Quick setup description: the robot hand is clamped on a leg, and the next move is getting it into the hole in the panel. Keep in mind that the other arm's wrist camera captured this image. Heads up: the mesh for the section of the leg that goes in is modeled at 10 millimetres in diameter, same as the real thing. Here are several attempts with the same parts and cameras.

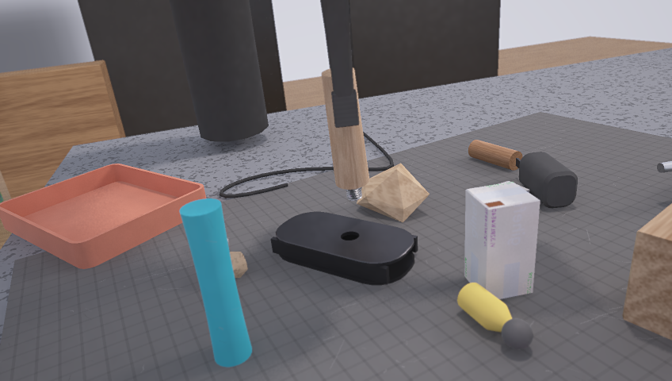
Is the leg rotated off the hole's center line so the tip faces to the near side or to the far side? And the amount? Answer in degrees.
far side, 7°
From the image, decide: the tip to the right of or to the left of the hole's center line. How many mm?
right, 5 mm
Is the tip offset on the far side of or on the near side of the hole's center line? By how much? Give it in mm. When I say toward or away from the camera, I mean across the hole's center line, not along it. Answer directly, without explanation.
far side, 32 mm
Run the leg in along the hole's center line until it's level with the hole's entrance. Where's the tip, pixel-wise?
(355, 212)

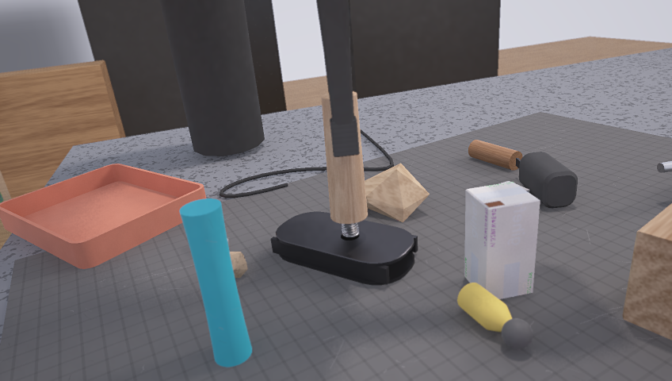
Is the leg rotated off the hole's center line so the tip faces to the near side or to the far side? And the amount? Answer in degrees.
0°
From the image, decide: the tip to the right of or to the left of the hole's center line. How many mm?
right, 1 mm
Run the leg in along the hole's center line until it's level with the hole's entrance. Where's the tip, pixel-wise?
(350, 235)

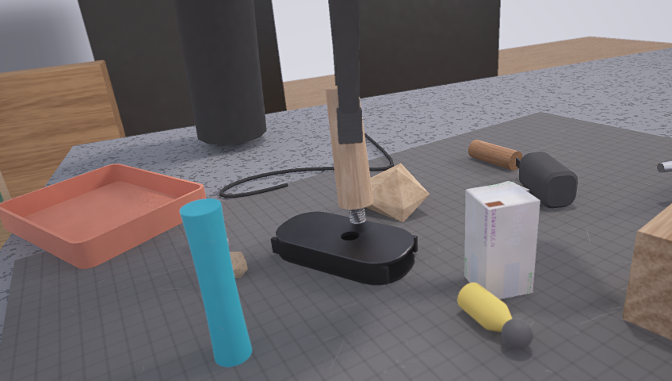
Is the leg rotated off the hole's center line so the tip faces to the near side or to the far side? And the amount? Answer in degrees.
near side, 5°
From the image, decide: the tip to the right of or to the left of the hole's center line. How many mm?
right, 6 mm
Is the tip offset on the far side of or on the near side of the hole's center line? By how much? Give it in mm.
far side, 15 mm
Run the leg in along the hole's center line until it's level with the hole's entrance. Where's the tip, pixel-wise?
(358, 223)

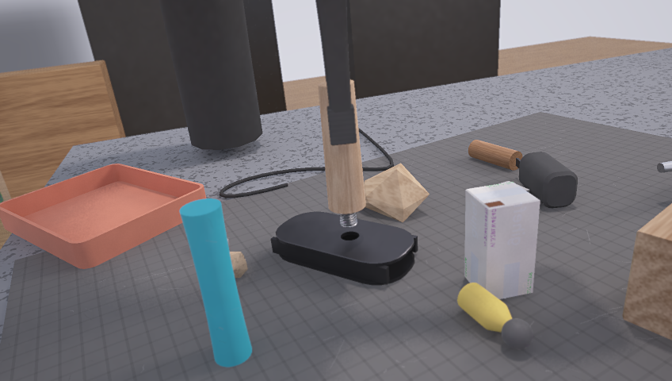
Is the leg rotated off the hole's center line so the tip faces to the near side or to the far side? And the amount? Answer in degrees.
0°
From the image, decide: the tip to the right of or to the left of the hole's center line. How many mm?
0 mm
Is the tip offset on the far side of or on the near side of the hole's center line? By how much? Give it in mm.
0 mm
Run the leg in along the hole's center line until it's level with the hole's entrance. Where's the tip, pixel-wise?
(349, 235)

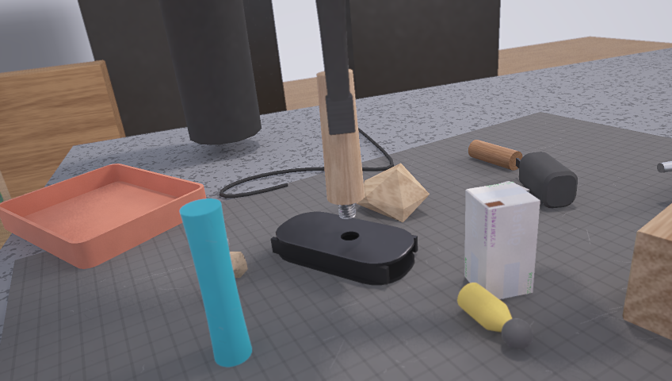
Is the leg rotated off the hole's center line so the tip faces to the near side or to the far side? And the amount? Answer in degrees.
0°
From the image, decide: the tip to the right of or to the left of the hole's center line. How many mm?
0 mm
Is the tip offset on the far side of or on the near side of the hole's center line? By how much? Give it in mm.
0 mm
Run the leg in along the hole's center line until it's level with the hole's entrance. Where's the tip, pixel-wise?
(349, 236)

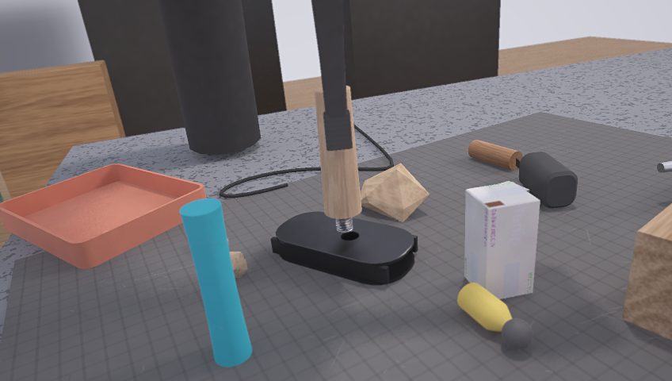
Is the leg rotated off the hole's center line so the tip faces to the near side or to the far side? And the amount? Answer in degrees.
near side, 1°
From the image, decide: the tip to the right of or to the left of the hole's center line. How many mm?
left, 3 mm
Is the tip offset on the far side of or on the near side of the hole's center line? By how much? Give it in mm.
0 mm
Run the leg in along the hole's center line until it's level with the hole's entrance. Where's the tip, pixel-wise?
(345, 236)

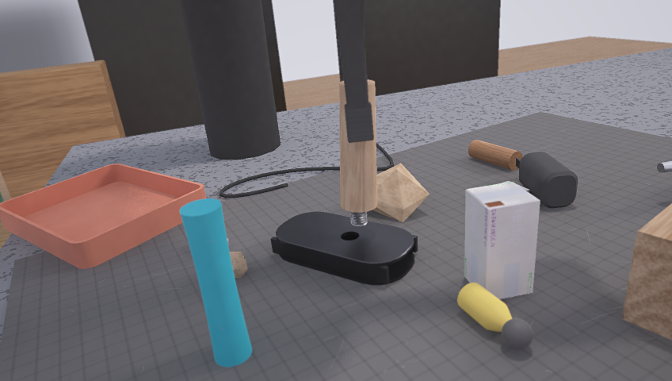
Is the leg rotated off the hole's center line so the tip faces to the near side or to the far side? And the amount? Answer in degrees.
0°
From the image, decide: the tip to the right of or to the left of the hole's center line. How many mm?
right, 6 mm
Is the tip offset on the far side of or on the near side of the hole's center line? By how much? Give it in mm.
far side, 3 mm
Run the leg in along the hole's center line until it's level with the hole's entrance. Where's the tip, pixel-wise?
(359, 232)

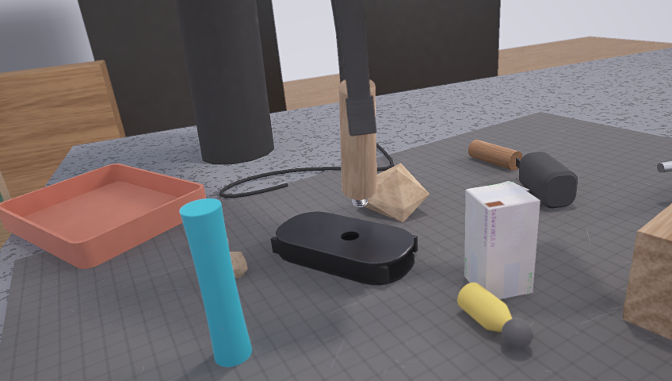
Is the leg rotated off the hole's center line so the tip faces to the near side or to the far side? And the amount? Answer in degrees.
far side, 19°
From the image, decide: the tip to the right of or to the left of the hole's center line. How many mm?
right, 8 mm
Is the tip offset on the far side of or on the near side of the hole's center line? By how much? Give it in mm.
far side, 24 mm
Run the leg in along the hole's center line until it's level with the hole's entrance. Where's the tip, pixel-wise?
(360, 216)
